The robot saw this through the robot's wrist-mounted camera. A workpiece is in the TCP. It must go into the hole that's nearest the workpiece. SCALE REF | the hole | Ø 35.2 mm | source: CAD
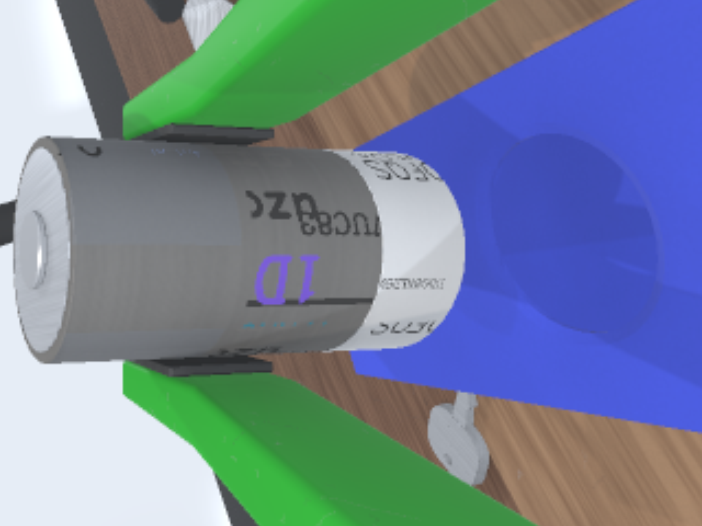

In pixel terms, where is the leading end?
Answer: (383, 250)
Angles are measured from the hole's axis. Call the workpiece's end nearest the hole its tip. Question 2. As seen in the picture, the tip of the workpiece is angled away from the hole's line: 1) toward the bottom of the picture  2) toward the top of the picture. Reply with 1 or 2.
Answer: 1
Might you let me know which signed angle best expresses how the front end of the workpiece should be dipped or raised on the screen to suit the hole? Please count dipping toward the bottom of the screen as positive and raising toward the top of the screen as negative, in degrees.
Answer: -11°
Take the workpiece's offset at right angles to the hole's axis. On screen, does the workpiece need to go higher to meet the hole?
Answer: No
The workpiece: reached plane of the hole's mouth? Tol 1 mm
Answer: No
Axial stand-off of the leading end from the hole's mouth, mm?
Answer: 30 mm
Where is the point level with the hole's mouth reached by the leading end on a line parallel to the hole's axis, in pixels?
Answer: (551, 207)
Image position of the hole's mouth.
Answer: (554, 234)
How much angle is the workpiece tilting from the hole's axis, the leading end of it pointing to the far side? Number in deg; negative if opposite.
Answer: +16
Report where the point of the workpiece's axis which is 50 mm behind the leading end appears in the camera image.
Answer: (107, 250)
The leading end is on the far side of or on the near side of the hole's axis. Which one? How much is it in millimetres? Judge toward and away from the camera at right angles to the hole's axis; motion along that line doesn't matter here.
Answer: Near side, 1 mm
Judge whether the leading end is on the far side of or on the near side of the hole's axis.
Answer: Near side
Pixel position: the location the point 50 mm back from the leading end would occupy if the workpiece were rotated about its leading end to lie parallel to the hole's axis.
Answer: (98, 322)
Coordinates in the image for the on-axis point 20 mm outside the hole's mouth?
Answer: (444, 262)
